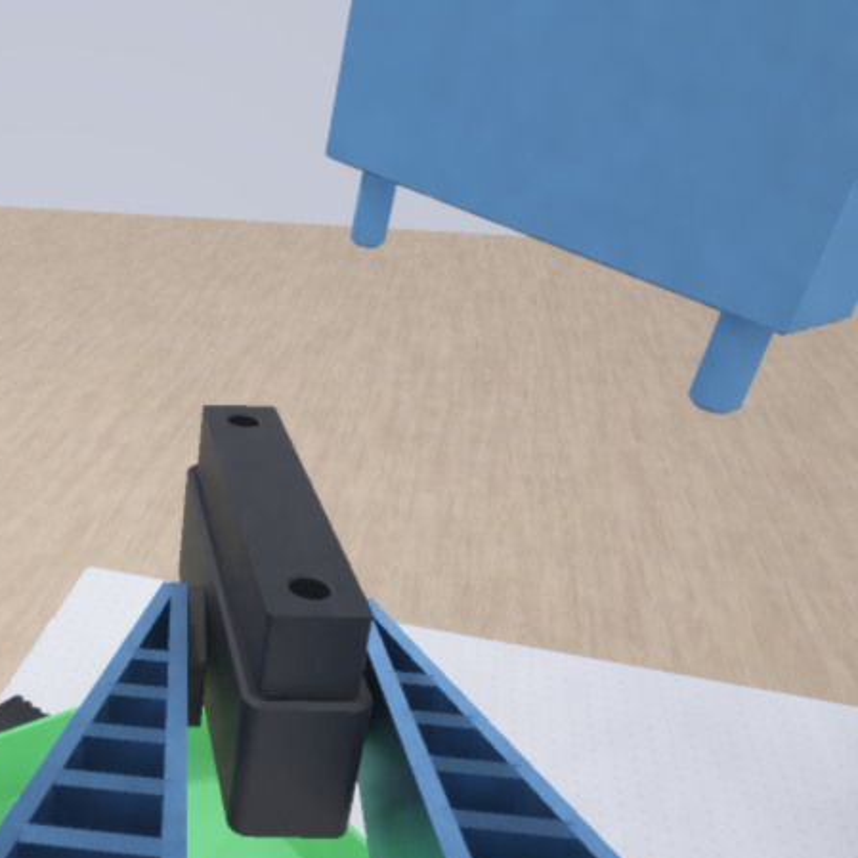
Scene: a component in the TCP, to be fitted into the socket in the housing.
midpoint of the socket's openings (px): (272, 490)
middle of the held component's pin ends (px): (511, 312)
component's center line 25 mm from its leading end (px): (586, 51)
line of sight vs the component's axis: 70°
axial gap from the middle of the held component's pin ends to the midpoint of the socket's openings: 28 mm
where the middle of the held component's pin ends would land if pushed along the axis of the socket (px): (459, 548)

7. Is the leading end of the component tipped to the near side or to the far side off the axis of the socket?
far side

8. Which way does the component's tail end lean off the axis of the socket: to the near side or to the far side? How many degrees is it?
near side, 4°

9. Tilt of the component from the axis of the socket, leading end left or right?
left

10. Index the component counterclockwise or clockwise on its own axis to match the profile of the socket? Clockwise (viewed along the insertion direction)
clockwise

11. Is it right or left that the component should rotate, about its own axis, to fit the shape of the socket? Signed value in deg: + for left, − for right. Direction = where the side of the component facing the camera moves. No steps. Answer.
27

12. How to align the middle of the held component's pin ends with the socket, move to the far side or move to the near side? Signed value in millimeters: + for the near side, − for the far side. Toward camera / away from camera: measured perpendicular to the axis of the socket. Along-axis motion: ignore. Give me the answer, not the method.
-6

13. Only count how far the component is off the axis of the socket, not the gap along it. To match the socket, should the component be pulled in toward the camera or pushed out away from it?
Pushed out
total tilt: 5°
